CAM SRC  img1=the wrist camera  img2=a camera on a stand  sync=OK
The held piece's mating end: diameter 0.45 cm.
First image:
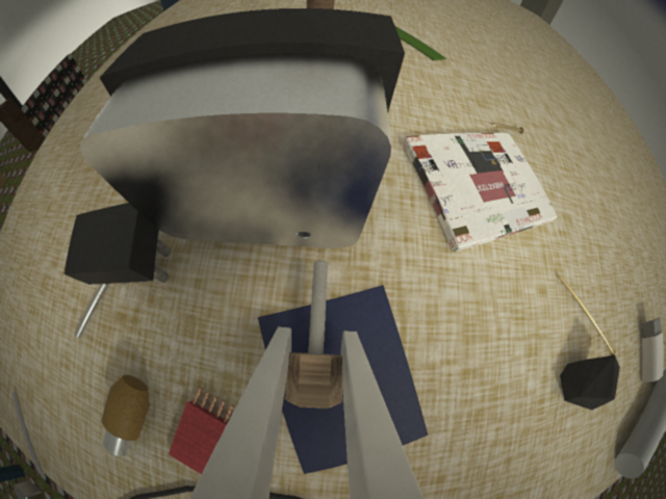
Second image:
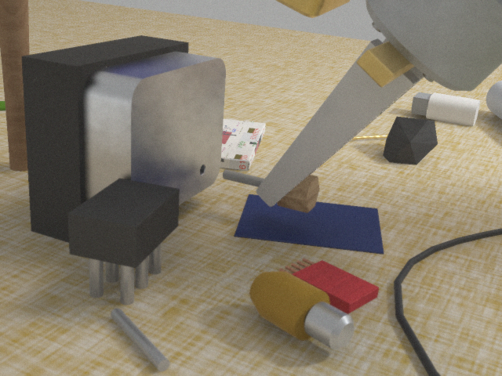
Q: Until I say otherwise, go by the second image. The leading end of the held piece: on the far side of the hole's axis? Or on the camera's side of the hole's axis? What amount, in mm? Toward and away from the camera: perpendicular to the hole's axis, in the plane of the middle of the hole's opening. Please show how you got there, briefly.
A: The second image: tip at [224, 174], hole at [202, 169]
The first image: tip at [320, 262], hole at [304, 235]
Let g be the gap along the axis, d the offset away from the second image's camera, and s the offset downward in the second image
s ≈ -0.3 mm
In the second image it looks 10.3 mm out along the axis: 0.89 g + 0.45 d = 10.3
In the first image it looks 6.2 mm across the axis (right is positive): 0.95 d - 0.31 s = 6.2
Solving: g = 8.3 mm, d = 6.4 mm
=> 6.4 mm to the far side
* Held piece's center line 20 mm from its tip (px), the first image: [317, 324]
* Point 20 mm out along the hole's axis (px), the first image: [298, 295]
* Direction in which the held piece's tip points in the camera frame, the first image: [0.04, -0.94, 0.35]
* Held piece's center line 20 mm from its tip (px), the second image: [263, 183]
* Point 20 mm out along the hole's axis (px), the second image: [241, 178]
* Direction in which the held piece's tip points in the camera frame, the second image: [-0.90, -0.21, 0.38]
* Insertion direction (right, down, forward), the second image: [-0.90, -0.21, 0.38]
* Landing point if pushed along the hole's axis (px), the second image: [208, 170]
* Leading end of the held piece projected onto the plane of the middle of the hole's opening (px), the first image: [322, 238]
